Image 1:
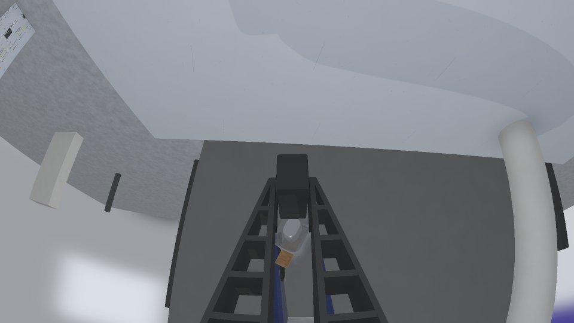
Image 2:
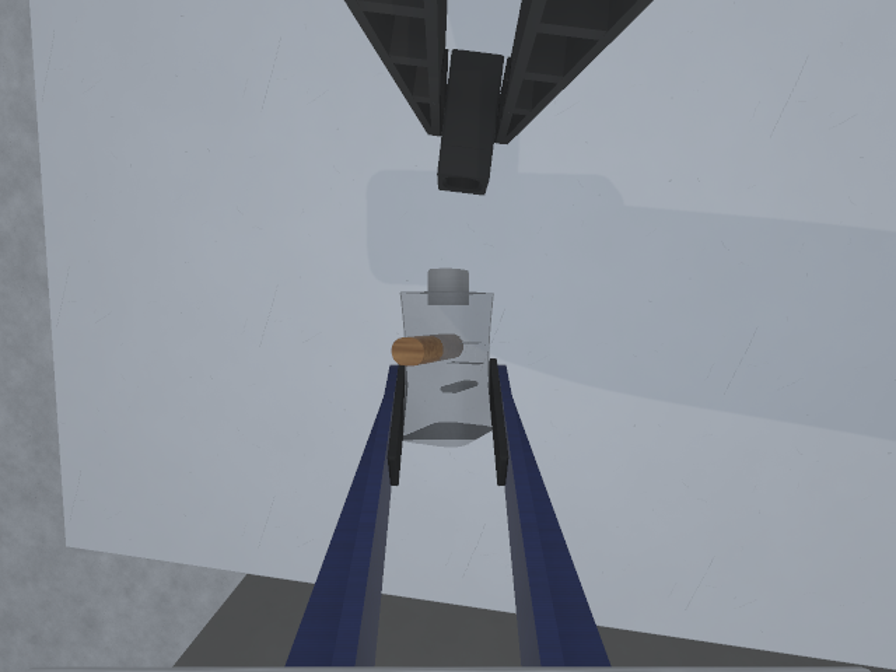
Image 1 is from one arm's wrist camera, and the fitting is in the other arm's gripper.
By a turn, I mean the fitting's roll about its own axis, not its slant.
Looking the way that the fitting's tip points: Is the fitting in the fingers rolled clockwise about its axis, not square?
no
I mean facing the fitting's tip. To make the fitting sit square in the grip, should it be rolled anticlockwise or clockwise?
anticlockwise
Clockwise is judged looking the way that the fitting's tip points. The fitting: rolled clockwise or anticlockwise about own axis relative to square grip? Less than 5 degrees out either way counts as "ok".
anticlockwise
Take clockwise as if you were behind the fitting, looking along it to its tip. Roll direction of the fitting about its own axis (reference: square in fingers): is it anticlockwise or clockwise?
anticlockwise
